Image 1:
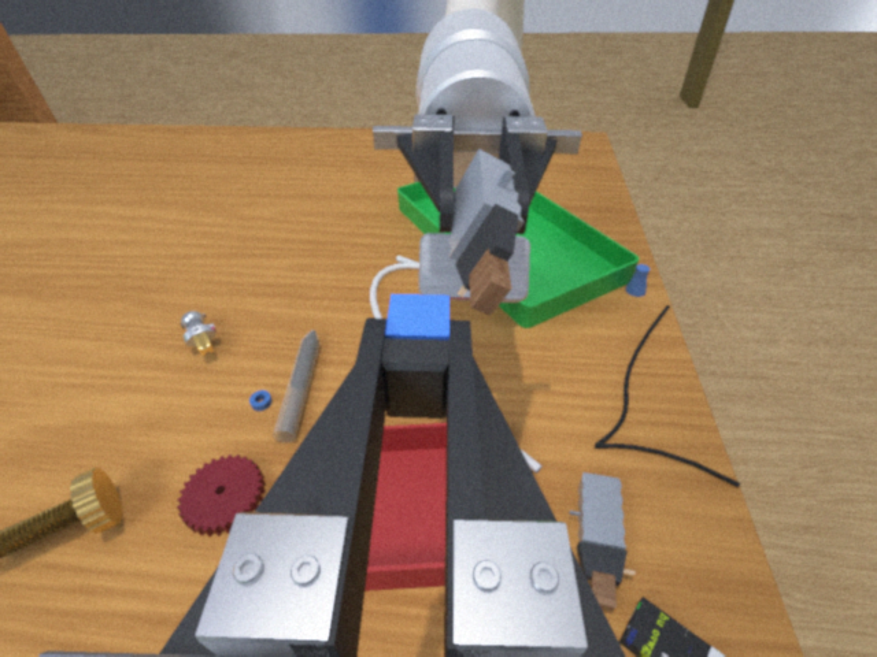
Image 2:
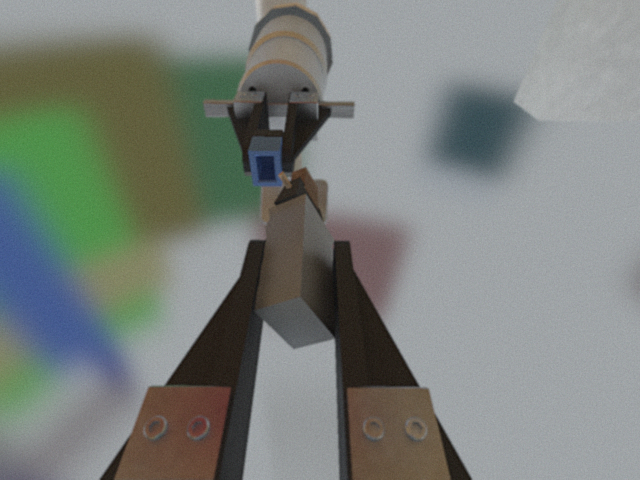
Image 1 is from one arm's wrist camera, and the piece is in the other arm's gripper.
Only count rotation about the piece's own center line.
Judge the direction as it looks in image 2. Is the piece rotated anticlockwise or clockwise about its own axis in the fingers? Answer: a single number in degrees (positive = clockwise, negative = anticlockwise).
-26
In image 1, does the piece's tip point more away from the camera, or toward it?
toward
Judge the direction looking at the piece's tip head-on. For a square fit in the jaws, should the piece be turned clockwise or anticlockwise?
anticlockwise
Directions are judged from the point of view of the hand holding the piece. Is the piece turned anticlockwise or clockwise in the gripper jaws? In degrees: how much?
26° anticlockwise
